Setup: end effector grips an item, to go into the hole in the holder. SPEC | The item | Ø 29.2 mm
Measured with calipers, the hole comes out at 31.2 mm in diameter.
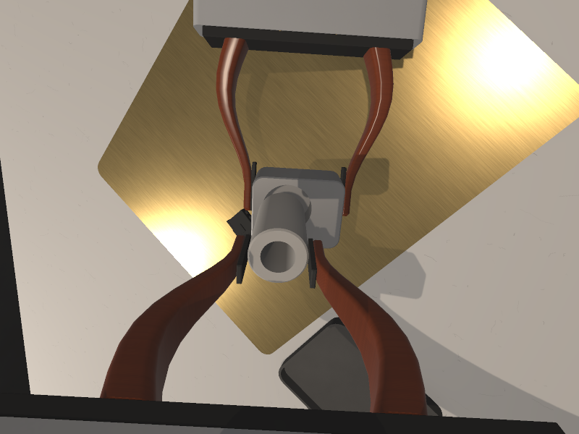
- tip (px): (281, 215)
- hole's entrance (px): (287, 208)
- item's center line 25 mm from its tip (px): (280, 230)
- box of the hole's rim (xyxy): [262, 184, 311, 231]
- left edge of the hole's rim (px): (262, 207)
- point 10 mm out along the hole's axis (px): (286, 214)
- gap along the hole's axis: 2.4 mm
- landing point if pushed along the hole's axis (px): (281, 213)
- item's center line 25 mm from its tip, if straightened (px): (280, 230)
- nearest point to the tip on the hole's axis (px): (286, 210)
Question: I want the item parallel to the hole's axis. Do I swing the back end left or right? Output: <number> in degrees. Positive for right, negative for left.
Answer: 0.0
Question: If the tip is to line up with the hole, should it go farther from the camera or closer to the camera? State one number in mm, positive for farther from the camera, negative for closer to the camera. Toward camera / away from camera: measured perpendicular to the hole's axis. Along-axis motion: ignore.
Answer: -3.6
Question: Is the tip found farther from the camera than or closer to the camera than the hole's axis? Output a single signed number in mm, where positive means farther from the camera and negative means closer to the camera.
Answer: 3.6
